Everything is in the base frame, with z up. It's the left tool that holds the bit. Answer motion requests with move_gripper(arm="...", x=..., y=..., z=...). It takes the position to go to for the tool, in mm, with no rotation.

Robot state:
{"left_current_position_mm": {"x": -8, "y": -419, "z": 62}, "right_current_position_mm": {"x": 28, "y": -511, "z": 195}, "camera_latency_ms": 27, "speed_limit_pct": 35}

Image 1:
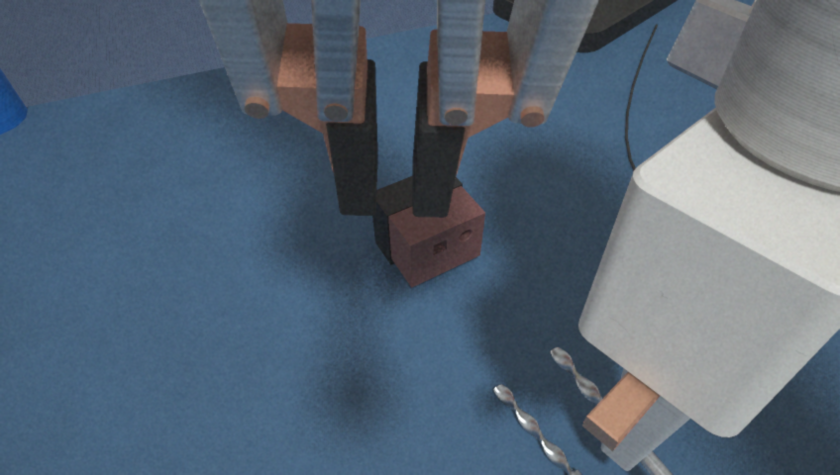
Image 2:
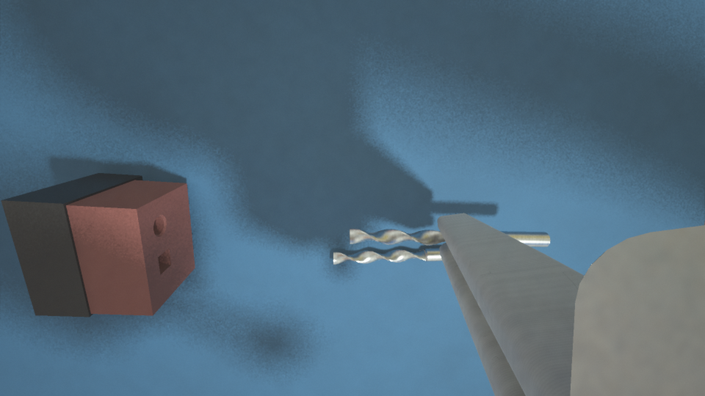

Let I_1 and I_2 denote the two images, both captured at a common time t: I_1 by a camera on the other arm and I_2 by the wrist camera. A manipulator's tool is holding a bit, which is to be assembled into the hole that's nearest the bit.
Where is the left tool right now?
{"x": -8, "y": -419, "z": 62}
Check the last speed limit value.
35%
